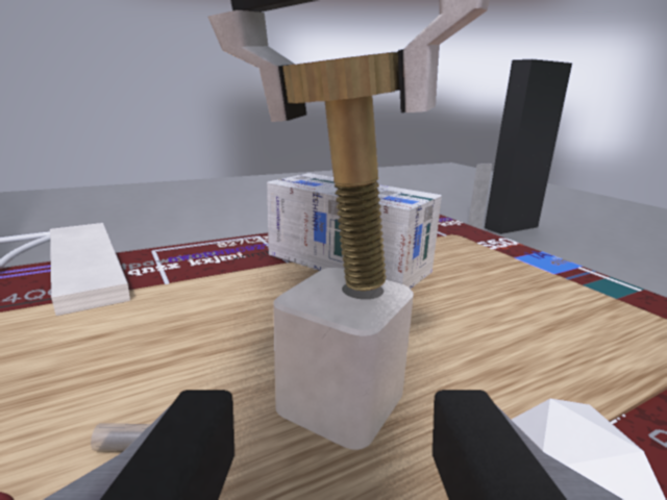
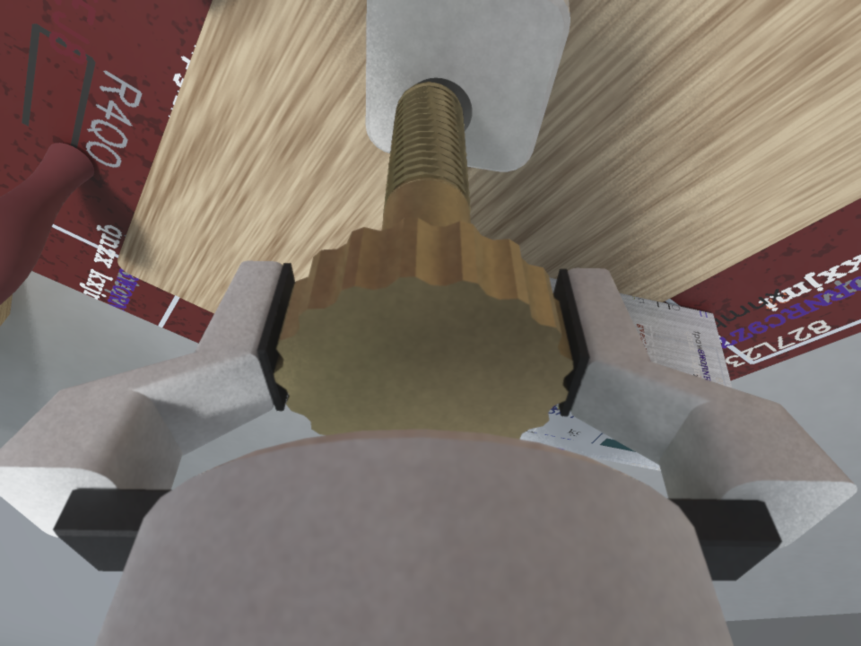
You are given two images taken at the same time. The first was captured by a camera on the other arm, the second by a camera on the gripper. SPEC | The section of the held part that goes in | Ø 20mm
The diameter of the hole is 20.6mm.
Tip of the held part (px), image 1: (365, 281)
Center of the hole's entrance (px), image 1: (362, 289)
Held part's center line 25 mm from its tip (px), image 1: (361, 233)
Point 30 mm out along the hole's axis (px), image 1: (366, 231)
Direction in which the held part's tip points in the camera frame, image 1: [0.11, 0.91, 0.39]
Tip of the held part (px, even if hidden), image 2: (429, 115)
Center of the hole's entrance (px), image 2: (437, 111)
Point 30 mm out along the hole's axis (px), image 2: (425, 173)
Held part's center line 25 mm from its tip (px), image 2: (428, 159)
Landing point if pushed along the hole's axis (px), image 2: (431, 104)
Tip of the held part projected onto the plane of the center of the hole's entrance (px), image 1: (365, 292)
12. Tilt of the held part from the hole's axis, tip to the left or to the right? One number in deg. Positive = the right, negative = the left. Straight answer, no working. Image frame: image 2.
-5.2
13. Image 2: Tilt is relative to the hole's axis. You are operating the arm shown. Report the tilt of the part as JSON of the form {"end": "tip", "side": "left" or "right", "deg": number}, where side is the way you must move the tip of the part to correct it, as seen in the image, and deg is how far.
{"end": "tip", "side": "right", "deg": 5.2}
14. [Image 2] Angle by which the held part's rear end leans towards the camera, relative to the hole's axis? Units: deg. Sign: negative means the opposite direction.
+7.1
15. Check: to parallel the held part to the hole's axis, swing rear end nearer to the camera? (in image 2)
No
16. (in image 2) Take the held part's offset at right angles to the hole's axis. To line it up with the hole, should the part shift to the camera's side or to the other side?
the other side
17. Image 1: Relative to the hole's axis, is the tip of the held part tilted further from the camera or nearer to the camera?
Further
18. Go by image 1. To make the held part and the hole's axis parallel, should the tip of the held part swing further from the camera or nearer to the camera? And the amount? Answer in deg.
3.6° nearer
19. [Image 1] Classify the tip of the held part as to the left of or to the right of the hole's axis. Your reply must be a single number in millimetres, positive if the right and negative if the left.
+1
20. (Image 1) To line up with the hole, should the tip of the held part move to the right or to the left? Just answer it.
Left
